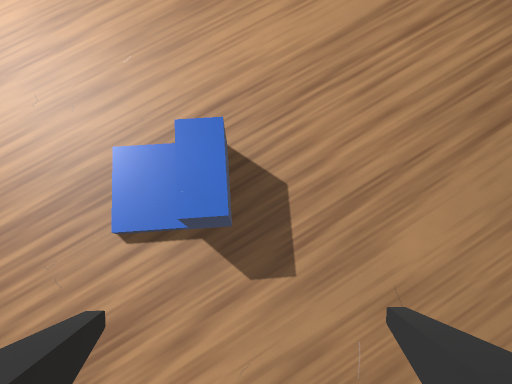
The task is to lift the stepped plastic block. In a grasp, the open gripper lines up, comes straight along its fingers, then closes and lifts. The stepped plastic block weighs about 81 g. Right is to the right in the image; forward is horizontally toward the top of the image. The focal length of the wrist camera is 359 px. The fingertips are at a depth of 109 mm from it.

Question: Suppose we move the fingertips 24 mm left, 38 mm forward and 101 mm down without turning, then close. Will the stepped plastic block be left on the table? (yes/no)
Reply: yes

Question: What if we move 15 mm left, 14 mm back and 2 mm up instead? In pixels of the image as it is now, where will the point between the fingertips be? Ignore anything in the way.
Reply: [195, 366]
